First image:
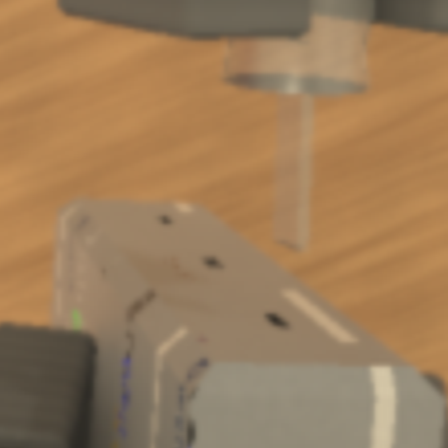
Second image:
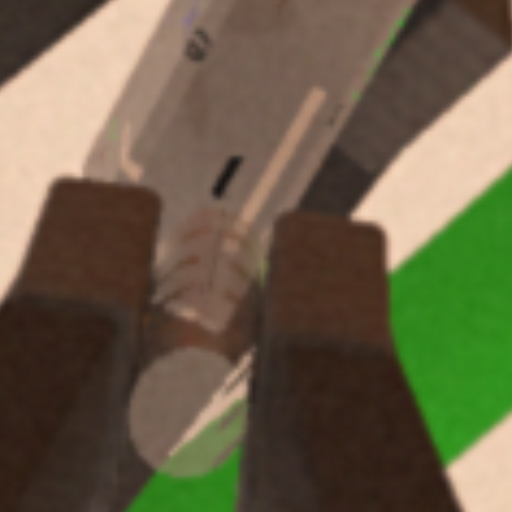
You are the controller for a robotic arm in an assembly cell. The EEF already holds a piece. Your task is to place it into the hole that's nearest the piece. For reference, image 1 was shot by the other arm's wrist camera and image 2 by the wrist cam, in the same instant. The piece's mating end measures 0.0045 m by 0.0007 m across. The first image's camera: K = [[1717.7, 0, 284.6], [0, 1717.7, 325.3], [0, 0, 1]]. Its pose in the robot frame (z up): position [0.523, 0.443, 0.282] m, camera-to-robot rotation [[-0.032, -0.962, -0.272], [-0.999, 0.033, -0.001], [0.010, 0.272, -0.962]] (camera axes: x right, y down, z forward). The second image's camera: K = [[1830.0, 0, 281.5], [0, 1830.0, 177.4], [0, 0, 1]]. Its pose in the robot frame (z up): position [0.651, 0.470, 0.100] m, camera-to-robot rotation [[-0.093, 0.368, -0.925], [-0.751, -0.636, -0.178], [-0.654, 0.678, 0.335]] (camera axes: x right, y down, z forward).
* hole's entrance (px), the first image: [276, 320]
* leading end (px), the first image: [288, 245]
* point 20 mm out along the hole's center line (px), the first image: [297, 43]
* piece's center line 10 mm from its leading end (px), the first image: [293, 104]
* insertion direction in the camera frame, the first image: [-0.08, 0.98, 0.19]
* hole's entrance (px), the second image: [226, 176]
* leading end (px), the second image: [217, 217]
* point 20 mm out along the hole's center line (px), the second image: [229, 265]
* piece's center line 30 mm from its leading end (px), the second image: [193, 377]
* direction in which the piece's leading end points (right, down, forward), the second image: [0.03, -0.40, 0.92]
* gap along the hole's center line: 5.9 mm
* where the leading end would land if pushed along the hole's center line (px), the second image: [217, 192]
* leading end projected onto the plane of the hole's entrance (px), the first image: [282, 326]
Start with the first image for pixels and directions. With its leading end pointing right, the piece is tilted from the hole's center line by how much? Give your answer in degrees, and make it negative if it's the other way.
+2
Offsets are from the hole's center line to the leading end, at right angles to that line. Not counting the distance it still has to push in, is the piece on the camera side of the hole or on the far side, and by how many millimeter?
On the camera side, 1.8 mm.
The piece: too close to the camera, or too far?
Too close
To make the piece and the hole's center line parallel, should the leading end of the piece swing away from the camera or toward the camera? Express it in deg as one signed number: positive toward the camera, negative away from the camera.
+4
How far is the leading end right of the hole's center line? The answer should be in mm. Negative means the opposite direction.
+0.5
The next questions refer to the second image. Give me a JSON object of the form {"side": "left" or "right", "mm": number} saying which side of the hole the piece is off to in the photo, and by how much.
{"side": "left", "mm": 0.9}
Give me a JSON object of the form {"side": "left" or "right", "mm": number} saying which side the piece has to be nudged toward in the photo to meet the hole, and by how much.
{"side": "right", "mm": 0.9}
